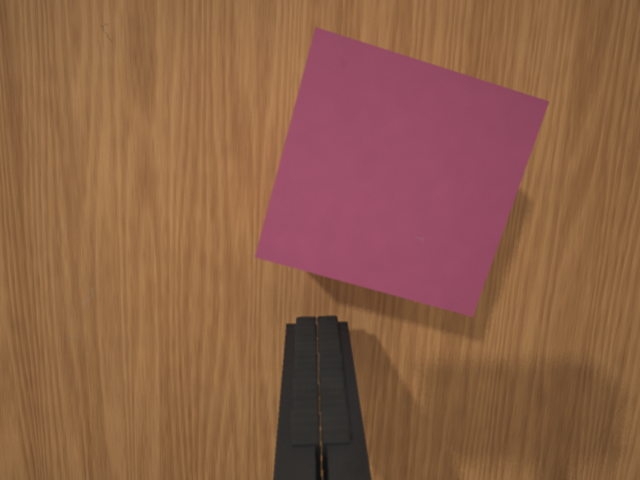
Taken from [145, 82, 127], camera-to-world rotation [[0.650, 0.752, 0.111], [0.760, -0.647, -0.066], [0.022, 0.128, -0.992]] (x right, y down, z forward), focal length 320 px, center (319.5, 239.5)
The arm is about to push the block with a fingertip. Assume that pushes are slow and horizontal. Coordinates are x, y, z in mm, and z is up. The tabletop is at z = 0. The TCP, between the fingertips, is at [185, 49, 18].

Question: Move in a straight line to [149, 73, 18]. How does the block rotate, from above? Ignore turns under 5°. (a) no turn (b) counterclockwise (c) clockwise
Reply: c
